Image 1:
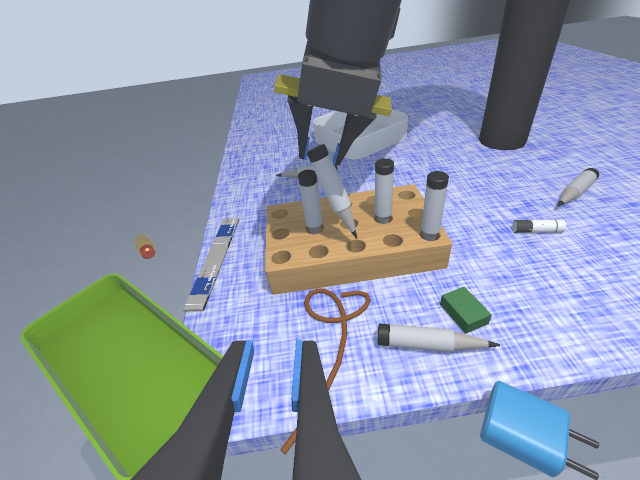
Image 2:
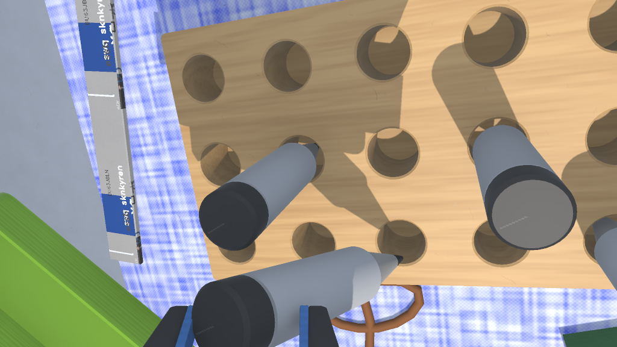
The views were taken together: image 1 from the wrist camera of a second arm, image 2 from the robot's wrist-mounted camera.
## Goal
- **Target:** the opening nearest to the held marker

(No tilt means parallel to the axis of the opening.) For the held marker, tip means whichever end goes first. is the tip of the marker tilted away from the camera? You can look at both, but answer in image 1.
no
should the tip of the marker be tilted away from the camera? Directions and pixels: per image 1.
yes
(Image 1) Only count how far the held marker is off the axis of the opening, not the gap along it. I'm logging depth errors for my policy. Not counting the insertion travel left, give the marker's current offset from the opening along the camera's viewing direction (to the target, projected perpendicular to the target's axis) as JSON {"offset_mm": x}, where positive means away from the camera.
{"offset_mm": -1}
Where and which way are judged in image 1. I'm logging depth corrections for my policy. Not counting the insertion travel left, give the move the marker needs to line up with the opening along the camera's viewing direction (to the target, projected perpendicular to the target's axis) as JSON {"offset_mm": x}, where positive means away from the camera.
{"offset_mm": 1}
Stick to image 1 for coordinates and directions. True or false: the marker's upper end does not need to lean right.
false
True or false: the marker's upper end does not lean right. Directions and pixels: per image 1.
true
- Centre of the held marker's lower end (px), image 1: (356, 238)
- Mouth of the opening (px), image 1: (355, 245)
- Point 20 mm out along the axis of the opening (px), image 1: (355, 230)
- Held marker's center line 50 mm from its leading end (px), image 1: (336, 194)
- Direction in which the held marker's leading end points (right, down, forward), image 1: [0.42, 0.83, 0.36]
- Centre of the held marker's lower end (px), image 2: (401, 258)
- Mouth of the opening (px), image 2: (400, 243)
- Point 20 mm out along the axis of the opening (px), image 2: (395, 266)
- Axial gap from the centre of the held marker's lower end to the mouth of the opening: 11 mm
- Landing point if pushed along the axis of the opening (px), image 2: (403, 246)
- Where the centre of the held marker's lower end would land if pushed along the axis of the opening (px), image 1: (356, 246)
